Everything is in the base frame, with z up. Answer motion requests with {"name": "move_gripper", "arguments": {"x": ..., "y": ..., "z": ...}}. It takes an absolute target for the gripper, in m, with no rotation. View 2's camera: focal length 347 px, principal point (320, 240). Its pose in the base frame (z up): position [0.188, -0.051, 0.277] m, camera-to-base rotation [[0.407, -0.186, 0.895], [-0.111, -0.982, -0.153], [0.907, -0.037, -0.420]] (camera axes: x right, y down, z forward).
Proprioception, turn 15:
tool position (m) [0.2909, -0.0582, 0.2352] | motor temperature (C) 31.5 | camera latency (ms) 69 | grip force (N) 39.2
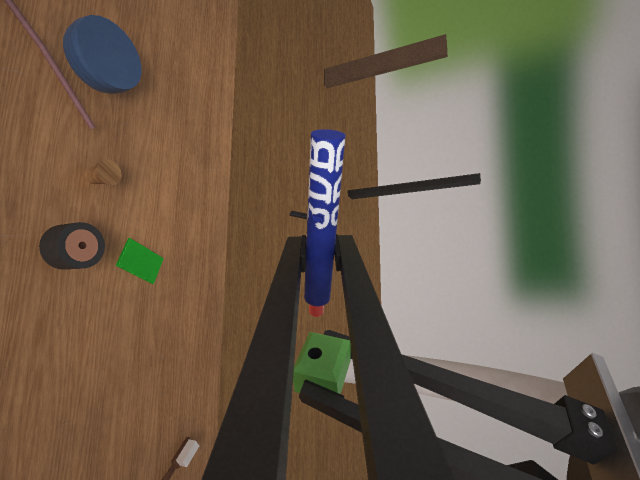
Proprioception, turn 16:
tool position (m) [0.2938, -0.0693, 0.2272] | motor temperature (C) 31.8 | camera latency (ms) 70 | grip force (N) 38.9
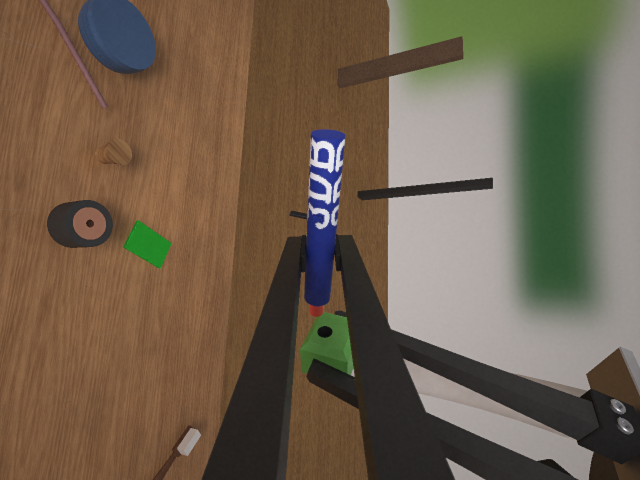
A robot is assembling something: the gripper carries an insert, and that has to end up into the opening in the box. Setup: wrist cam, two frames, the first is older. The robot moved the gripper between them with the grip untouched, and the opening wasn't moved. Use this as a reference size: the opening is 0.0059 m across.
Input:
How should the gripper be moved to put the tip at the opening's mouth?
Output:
{"name": "move_gripper", "arguments": {"x": 0.2985, "y": -0.0791, "z": 0.2275}}

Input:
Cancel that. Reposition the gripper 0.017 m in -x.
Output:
{"name": "move_gripper", "arguments": {"x": 0.2768, "y": -0.0693, "z": 0.2272}}

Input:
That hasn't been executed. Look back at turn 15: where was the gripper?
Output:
[0.2909, -0.0582, 0.2352]
